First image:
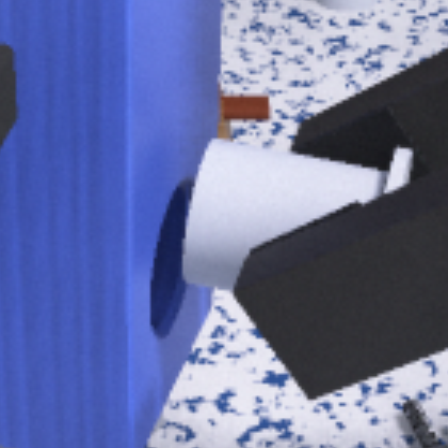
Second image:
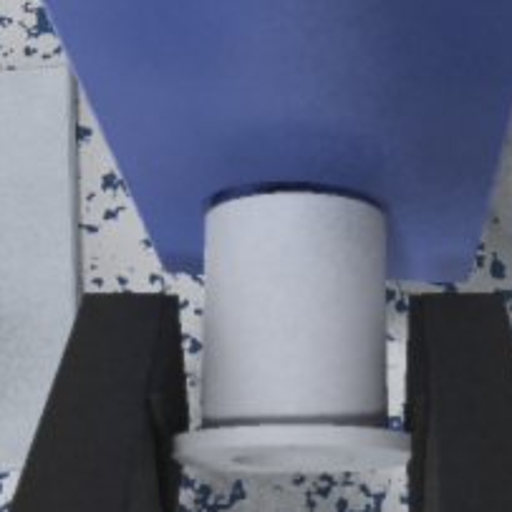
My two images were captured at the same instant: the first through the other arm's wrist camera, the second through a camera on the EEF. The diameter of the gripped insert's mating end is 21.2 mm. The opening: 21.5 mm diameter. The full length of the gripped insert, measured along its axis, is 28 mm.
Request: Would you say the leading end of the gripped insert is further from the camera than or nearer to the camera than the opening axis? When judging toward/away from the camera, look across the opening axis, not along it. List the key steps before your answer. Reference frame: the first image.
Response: The first image: leading end at (201, 210), opening at (174, 259)
The second image: leading end at (295, 221), opening at (295, 217)
Let g be the gap along the axis, d the offset away from the first image's camera, and s the offset downward in the first image
s ≈ -7.6 mm
In the first image it looks 2.6 mm out along the axis: 0.97 g + 0.23 d = 2.6
In the second image it looks 0.0 mm across the axis (right is positive): 0.85 d - 0.52 s = 0.0
Solving: g = 3.8 mm, d = -4.6 mm
Final answer: nearer
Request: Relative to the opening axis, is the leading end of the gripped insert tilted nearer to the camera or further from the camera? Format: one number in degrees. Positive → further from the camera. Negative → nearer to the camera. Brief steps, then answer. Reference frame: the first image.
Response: If it were straight, the gripped insert would be seen about 77° from end-on
It's seen about 81° from end-on
Its tail end leans 81 - 77 = 4° further from the camera, so its leading end points nearer to the camera
Final answer: -4
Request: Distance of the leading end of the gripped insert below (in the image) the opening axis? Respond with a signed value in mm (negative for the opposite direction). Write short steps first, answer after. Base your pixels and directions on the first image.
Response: Leading end at (201, 210), opening at (174, 259)
Gap along the axis ≈ 3.8 mm
Pushed straight in, it lands at (176, 206)
Its miss has a component of 52.6 px toward the top of the picture
Scale that way ≈ 6.88 px/mm
Offset = 52.6 / 6.88 = 7.6 mm
Final answer: -7.6
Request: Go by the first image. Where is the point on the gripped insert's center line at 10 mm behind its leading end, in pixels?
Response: (268, 224)
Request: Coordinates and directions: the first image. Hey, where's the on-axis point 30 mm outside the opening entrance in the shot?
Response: (373, 294)
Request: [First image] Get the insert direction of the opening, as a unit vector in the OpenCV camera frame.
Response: [-0.97, -0.15, 0.17]
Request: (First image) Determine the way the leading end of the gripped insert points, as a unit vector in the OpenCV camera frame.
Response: [-0.98, -0.19, 0.10]
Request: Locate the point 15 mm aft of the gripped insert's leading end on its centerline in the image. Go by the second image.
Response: (295, 345)
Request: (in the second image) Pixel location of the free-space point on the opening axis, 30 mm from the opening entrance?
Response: (283, 454)
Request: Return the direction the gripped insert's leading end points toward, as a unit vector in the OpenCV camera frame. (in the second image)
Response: [-0.01, -0.97, 0.25]
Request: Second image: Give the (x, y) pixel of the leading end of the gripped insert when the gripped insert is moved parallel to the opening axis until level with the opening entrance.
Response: (297, 191)
